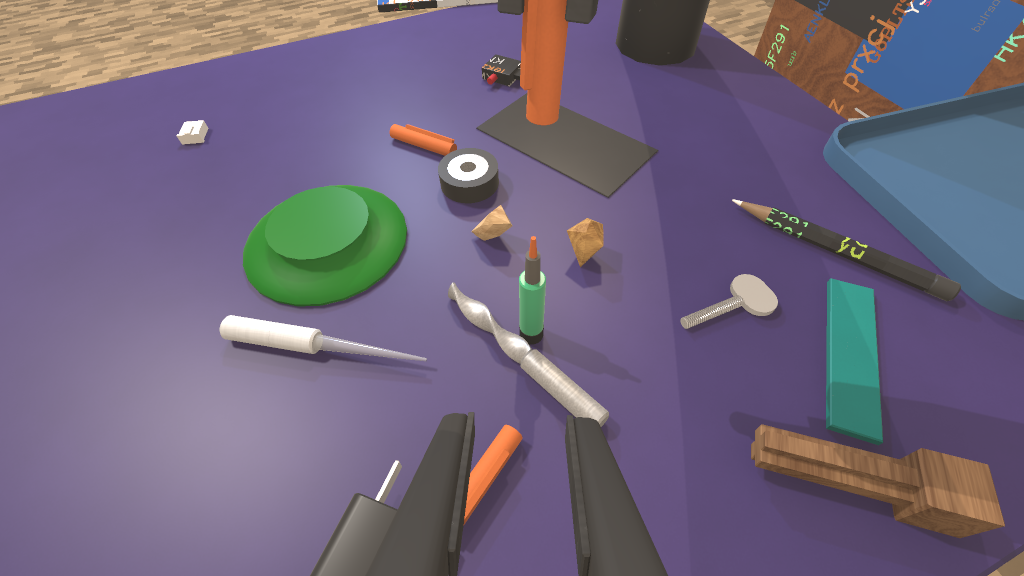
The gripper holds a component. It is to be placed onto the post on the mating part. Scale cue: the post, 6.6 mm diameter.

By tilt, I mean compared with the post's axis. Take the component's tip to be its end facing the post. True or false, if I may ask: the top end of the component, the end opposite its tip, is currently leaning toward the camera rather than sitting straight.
False
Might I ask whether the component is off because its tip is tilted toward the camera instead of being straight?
Yes
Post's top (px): (533, 238)
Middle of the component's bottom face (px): (542, 117)
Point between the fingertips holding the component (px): (547, 13)
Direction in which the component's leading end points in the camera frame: [-0.03, 0.68, 0.73]
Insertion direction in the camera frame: [0.02, 0.60, 0.80]
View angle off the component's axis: 62°
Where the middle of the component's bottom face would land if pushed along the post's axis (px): (538, 238)
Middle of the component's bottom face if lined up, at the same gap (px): (536, 117)
